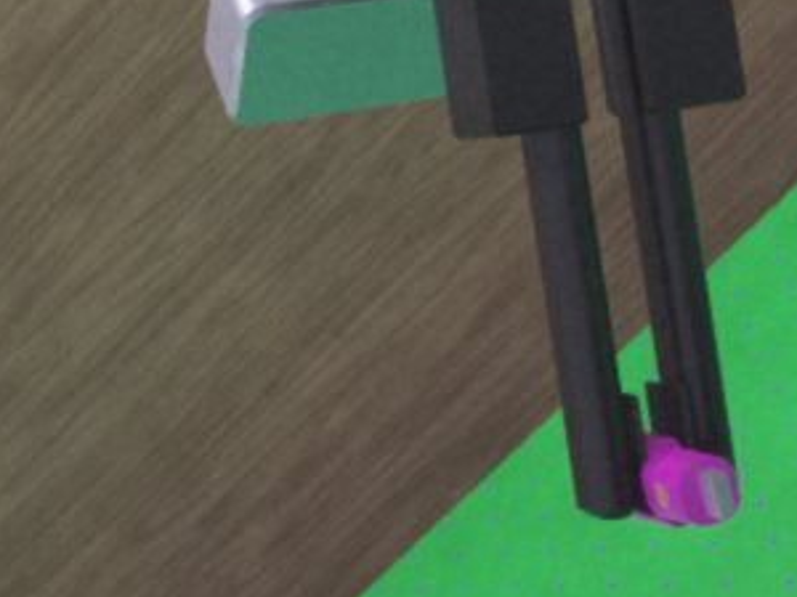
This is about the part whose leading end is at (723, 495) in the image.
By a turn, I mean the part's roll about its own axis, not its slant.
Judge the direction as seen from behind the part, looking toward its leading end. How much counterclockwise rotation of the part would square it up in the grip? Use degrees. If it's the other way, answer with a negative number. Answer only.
+6
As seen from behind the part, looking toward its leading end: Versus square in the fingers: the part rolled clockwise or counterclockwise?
Clockwise
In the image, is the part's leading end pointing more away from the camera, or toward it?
Toward
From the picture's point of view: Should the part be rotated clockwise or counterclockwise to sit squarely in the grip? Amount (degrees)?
6 degrees clockwise
